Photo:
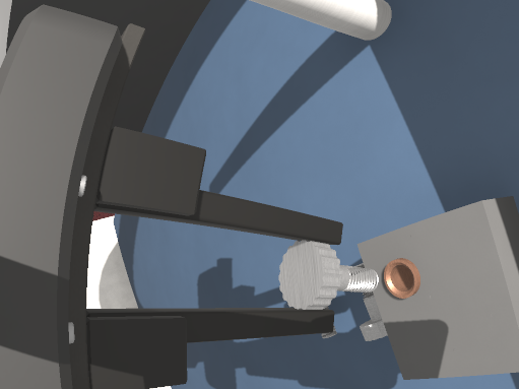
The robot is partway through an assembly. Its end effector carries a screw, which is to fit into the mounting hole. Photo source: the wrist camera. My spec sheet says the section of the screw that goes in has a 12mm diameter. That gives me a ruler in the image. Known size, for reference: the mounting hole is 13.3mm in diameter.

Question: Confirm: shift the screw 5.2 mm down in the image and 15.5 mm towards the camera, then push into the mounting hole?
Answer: Not yet. Tilt the screw's tail end 16.8° down in the image and 7.2° away from the camera, pivoting on its tip. Then make that move, and push it straight in.
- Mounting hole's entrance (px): [399, 279]
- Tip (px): [369, 280]
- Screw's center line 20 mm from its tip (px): [342, 278]
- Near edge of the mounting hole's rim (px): [410, 274]
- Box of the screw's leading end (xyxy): [360, 269, 379, 292]
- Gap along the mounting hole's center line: 3.0 mm
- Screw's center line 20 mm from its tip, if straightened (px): [342, 292]
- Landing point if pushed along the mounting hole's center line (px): [373, 279]
